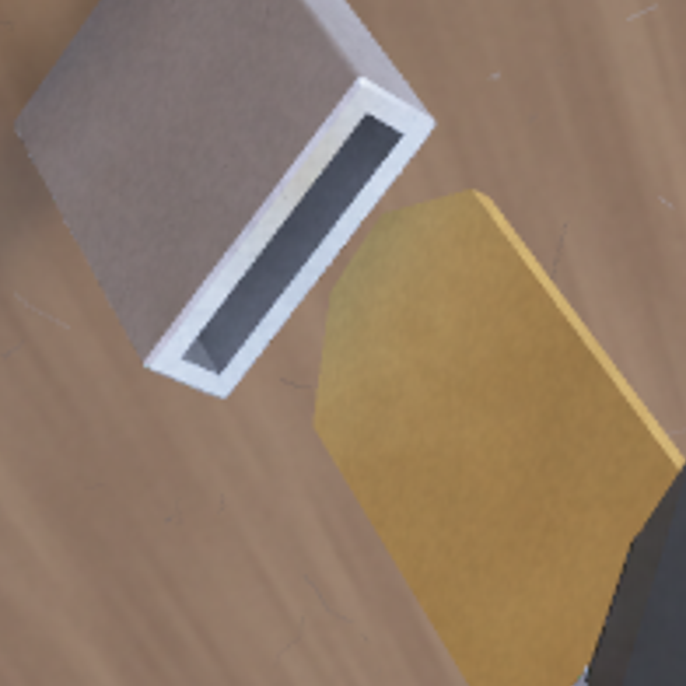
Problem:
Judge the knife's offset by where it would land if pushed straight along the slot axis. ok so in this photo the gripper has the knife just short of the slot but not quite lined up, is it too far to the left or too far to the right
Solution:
too far to the right
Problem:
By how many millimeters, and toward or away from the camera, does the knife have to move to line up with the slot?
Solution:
1 mm toward the camera.
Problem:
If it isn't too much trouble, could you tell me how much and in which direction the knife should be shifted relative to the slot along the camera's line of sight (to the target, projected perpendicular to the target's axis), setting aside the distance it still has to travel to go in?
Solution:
1 mm toward the camera
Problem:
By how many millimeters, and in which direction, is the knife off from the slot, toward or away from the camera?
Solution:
1 mm away from the camera
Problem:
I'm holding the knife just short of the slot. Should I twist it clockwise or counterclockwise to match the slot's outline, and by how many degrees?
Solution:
Clockwise, 5 degrees.
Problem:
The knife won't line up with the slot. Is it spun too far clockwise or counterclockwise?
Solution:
It's spun 5° too far counterclockwise.
